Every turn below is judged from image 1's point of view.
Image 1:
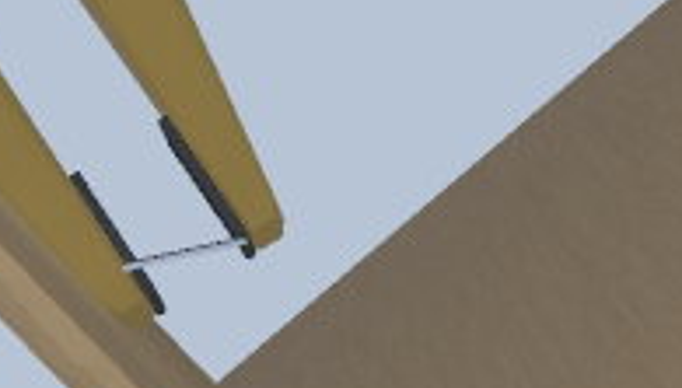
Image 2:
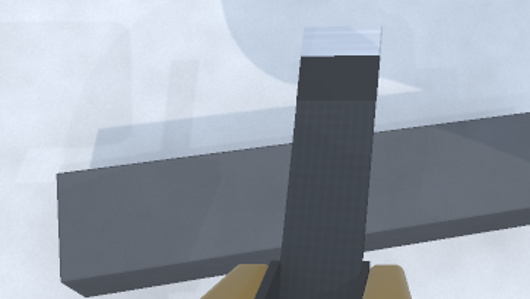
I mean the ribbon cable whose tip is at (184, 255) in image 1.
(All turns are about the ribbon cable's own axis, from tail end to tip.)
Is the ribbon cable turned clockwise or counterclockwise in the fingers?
clockwise
